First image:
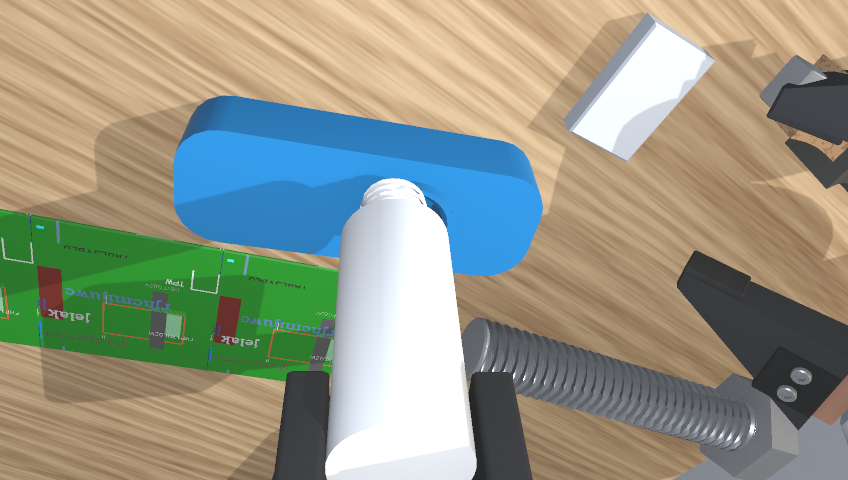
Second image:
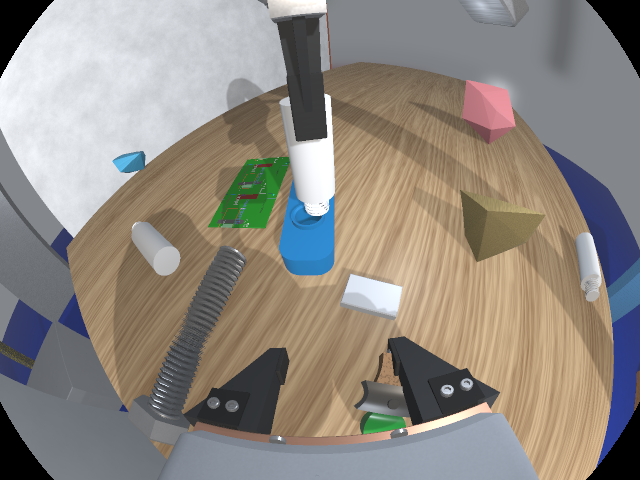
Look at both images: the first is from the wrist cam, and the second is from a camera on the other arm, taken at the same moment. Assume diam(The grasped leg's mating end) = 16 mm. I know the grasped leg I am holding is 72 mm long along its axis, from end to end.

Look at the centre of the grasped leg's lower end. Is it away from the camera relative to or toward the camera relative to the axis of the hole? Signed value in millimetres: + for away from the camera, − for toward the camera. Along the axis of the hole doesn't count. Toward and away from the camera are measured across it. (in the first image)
-7.0
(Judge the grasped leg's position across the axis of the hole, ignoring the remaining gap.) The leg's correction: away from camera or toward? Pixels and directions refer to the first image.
Away from the camera.
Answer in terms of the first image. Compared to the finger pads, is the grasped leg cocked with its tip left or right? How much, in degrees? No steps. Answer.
0°
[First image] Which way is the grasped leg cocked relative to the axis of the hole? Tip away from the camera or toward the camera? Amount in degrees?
0°
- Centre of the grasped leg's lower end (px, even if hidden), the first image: [393, 203]
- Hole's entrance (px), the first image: [408, 225]
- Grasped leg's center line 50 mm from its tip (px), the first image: [398, 363]
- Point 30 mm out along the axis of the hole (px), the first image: [413, 311]
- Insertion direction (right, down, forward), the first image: [-0.06, -0.63, 0.78]
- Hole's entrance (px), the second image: [307, 214]
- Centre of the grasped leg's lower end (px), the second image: [317, 208]
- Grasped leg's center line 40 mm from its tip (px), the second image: [311, 155]
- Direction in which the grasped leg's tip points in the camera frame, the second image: [0.07, 0.63, 0.78]
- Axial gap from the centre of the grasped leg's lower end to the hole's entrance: 0.2 mm
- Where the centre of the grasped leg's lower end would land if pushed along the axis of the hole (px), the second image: [317, 208]
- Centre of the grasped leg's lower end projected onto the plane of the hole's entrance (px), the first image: [393, 203]
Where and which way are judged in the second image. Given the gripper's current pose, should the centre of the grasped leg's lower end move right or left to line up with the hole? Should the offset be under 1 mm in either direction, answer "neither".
Left
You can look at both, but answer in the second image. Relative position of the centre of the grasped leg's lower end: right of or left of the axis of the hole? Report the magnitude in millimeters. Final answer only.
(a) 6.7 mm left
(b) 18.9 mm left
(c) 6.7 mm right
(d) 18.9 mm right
c
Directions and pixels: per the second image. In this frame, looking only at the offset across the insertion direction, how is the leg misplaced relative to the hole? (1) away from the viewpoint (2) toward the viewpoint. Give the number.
1
